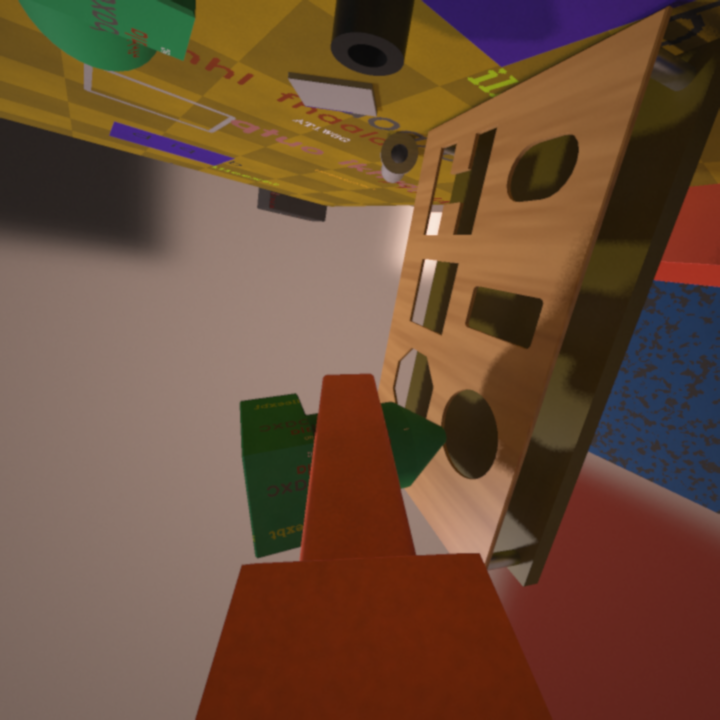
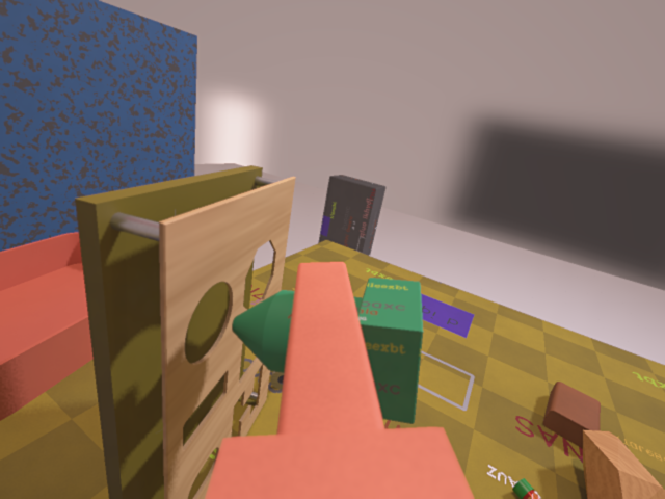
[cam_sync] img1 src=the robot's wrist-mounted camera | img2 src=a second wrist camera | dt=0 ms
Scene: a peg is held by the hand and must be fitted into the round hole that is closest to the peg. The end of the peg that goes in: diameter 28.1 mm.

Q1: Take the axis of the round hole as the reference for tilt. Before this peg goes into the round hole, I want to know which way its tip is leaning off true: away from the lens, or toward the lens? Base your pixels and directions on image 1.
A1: Toward the lens
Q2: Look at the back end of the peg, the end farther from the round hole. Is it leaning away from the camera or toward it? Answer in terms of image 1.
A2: Away
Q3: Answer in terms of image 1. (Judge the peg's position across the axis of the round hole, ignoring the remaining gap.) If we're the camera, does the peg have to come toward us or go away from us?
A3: toward us
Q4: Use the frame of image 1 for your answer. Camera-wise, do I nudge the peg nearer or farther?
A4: nearer
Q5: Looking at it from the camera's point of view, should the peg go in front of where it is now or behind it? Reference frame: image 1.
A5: front
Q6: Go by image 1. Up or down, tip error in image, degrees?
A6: Up 9°
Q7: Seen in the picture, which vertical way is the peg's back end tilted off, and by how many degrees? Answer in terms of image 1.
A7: Down, 9°
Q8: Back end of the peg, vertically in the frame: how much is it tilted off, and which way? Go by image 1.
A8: 9°, down
